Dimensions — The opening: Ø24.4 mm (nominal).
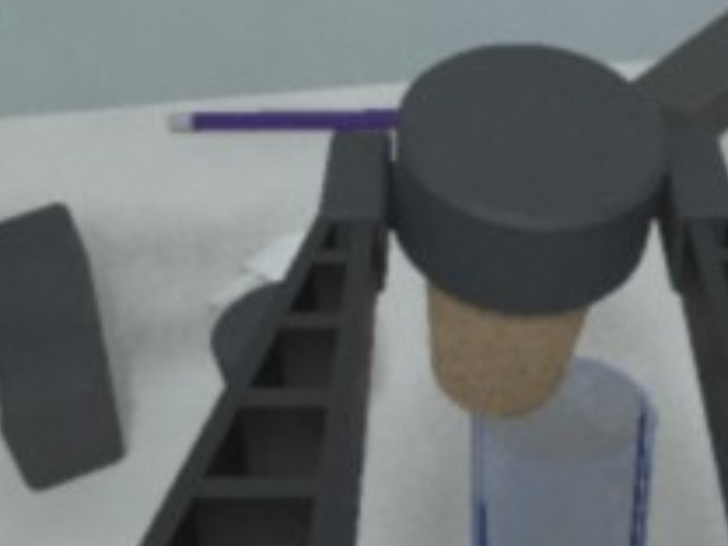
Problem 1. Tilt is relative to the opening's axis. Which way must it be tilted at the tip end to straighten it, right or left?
right

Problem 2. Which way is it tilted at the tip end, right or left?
left

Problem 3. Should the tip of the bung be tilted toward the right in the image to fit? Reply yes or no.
yes

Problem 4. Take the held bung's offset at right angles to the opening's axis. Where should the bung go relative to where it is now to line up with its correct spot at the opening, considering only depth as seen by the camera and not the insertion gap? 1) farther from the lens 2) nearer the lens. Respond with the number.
1

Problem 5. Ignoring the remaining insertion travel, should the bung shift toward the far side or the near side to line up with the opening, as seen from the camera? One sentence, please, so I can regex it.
It should shift toward the far side.

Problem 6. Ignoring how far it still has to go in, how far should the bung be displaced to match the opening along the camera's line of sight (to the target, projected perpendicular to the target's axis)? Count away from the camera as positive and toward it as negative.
+3.4 mm

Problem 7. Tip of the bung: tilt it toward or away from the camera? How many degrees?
Toward, 15°

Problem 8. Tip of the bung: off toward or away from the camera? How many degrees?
Away, 15°

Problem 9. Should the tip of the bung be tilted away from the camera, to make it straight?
No

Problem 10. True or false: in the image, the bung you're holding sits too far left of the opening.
True

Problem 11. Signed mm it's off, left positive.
9.7 mm

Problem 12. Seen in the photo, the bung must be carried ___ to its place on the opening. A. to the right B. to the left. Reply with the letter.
A
